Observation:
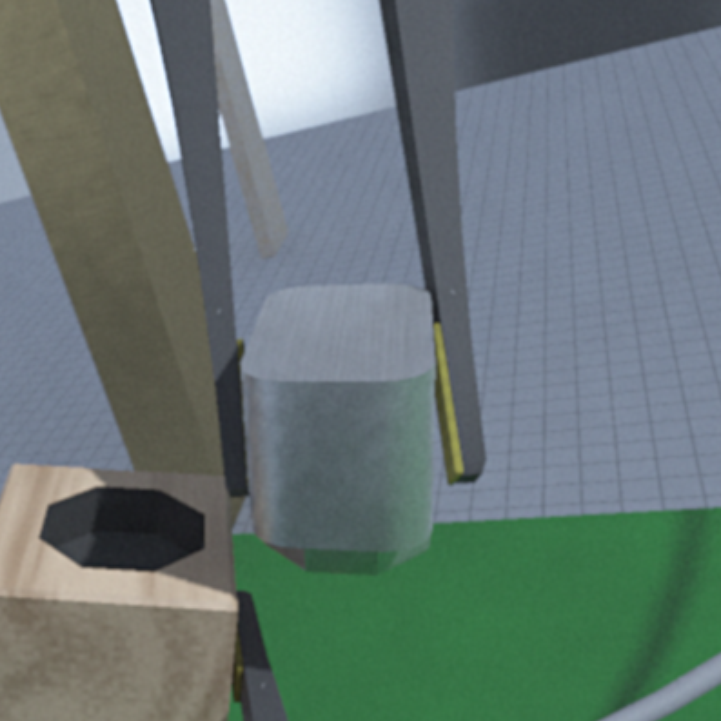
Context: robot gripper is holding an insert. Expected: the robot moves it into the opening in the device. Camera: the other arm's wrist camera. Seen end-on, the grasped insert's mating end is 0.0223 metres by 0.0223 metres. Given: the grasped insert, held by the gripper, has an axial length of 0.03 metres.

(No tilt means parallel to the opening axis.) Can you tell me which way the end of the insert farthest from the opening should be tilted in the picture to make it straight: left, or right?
Right
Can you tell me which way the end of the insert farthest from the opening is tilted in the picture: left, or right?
Left
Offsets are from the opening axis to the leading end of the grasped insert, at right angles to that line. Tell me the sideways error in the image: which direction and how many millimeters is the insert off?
Right, 31.4 mm
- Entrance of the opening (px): (123, 525)
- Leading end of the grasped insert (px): (345, 531)
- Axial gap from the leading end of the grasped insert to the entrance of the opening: 2.9 mm
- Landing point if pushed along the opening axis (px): (343, 549)
